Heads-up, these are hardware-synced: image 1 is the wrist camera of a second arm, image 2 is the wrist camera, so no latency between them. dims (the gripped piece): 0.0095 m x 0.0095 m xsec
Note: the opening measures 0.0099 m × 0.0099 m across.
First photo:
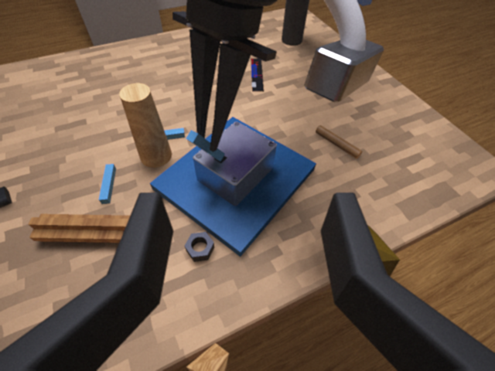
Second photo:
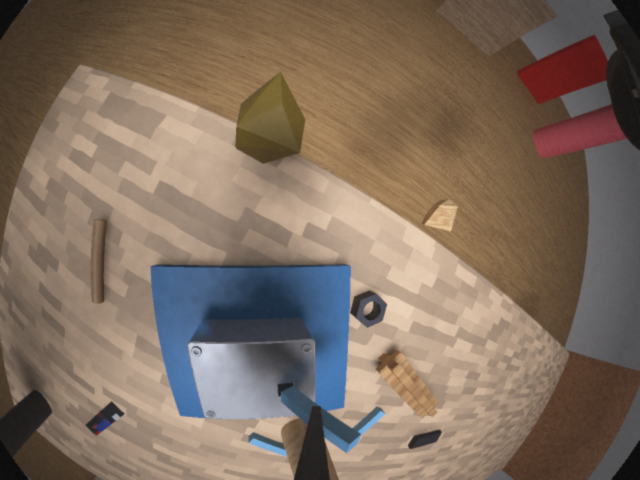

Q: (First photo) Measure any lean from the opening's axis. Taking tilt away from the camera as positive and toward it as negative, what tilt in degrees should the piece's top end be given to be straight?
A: +17°
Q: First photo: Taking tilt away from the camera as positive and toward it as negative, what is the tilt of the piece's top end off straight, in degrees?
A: -17°
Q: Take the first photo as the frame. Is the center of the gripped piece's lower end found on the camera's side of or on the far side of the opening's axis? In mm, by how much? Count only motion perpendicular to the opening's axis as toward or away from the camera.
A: far side, 0.6 mm
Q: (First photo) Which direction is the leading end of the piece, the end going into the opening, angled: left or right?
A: right
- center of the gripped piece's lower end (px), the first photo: x=219, y=155
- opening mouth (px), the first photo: x=220, y=158
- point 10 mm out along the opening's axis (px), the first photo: x=220, y=151
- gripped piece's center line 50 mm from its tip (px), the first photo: x=193, y=137
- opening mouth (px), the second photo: x=286, y=389
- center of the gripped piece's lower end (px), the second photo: x=287, y=394
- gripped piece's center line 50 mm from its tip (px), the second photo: x=351, y=442
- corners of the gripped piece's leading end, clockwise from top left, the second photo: x=281, y=391, x=293, y=385, x=293, y=395, x=281, y=402
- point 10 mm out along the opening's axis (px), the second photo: x=288, y=399
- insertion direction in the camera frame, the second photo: [-0.26, -0.01, 0.97]
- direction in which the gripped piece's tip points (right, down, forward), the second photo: [-0.71, -0.15, 0.69]
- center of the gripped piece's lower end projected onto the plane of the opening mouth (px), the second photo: x=286, y=391
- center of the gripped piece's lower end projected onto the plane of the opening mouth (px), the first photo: x=219, y=157
